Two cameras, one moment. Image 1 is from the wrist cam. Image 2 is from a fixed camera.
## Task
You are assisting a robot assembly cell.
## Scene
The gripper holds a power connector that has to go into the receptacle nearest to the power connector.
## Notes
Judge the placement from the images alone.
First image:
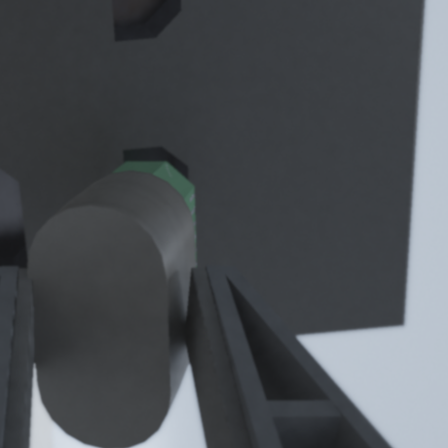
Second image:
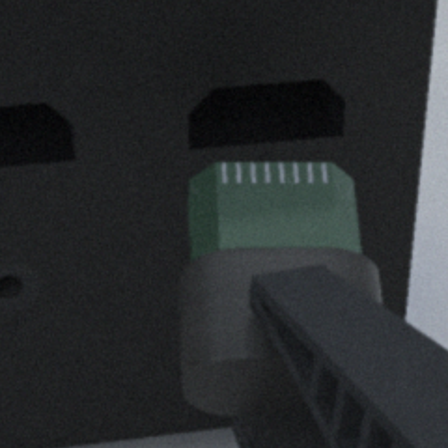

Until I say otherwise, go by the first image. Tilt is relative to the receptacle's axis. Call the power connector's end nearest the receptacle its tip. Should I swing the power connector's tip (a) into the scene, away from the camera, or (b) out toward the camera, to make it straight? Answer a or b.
b

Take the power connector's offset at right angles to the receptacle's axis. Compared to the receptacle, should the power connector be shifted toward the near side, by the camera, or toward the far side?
Toward the far side, 3.0 mm.

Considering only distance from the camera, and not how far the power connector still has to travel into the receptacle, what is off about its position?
It is too close to the camera

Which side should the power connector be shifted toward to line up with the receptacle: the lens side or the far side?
the far side

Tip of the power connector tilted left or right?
Right

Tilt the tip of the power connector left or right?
Left
